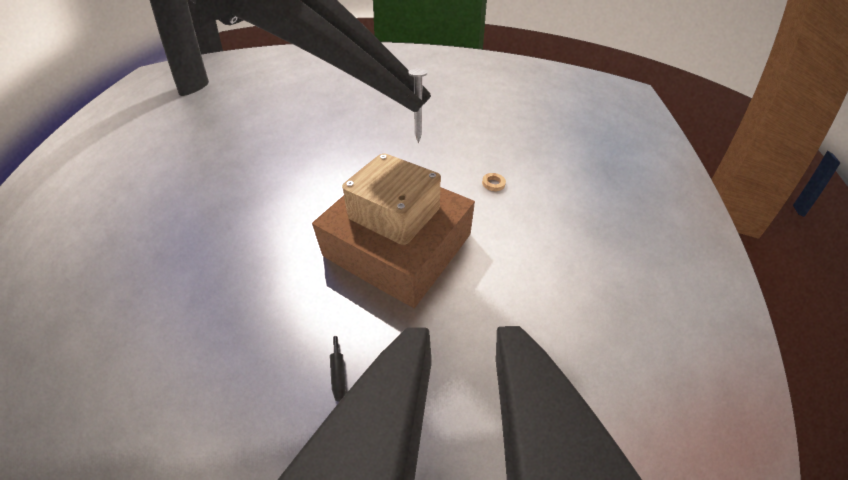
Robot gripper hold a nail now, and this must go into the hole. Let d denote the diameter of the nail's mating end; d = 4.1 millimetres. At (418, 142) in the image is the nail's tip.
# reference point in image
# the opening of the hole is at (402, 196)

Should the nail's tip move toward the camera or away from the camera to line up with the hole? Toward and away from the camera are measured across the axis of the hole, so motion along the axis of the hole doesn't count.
Away
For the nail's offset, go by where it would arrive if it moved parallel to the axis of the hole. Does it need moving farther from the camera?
Yes.
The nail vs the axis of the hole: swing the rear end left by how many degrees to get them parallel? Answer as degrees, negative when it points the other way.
0
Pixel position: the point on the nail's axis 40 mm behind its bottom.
(418, 73)
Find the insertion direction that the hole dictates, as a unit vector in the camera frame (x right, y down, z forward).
[-0.02, 0.66, 0.75]
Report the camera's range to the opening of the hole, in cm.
22.6 cm
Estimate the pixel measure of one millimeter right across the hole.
1.6
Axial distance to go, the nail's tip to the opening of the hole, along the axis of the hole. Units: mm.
43.8 mm
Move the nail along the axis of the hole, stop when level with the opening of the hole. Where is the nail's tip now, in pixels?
(419, 203)
